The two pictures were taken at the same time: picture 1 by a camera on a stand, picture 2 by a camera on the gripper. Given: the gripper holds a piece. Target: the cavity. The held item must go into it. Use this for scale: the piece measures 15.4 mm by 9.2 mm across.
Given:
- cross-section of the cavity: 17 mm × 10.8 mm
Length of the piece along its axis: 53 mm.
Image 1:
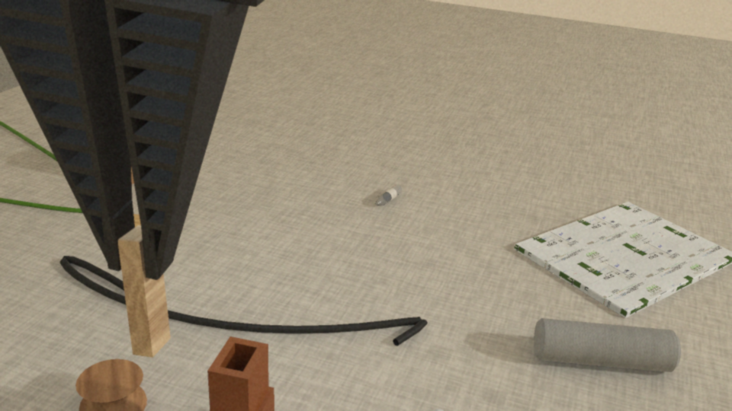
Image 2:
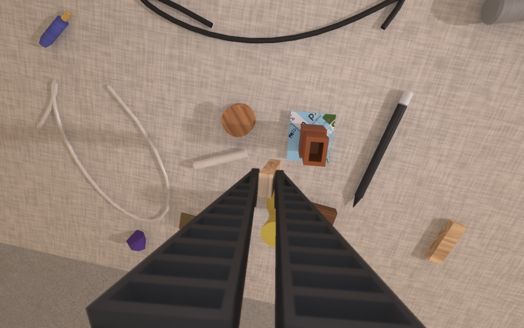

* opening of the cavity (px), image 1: [238, 356]
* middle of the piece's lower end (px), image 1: [152, 347]
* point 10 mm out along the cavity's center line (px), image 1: [238, 338]
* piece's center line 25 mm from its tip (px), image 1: [145, 294]
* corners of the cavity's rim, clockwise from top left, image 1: [234, 342], [257, 347], [242, 371], [219, 366]
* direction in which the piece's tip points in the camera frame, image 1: [0.00, 0.93, 0.36]
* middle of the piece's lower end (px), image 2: [275, 168]
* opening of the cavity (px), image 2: [316, 152]
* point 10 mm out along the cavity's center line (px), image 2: [317, 155]
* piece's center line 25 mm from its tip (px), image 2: [270, 175]
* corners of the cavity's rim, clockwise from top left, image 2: [310, 141], [323, 142], [321, 162], [308, 161]
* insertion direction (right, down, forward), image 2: [0.10, -0.30, 0.95]
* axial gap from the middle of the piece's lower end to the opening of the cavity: 8.8 mm
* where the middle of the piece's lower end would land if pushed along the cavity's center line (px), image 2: [275, 165]
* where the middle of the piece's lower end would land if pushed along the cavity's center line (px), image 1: [153, 363]
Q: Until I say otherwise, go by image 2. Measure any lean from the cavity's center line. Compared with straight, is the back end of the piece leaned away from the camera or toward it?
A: Toward the camera
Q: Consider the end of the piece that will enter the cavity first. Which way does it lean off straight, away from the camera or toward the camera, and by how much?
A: Away from the camera, 7°
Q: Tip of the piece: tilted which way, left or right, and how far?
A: 3° to the right
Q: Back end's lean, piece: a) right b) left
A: b
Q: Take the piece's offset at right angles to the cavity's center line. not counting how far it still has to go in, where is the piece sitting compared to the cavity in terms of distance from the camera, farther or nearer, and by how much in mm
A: farther, 8.0 mm
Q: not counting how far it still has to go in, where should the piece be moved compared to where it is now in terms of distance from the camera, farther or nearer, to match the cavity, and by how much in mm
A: nearer, 8.0 mm
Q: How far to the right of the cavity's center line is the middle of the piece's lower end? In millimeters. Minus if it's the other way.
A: -35.0
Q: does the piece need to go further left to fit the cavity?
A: no
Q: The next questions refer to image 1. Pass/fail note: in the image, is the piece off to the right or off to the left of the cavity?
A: Off to the left
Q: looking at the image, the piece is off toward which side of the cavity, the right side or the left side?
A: the left side
